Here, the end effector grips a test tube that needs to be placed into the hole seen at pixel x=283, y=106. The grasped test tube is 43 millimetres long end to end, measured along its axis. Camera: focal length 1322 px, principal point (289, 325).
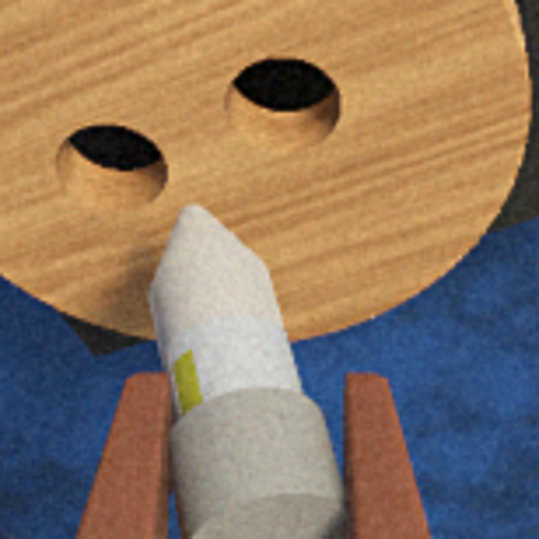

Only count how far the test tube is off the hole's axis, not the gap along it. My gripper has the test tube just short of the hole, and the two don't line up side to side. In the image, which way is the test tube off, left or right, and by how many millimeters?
Left, 9 mm
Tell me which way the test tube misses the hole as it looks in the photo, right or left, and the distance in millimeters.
Left, 9 millimeters
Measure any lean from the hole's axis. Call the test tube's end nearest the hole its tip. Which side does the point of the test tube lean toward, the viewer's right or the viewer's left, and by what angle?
The viewer's left, 13°
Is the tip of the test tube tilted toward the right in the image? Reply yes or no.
no
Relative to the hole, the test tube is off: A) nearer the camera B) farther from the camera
B
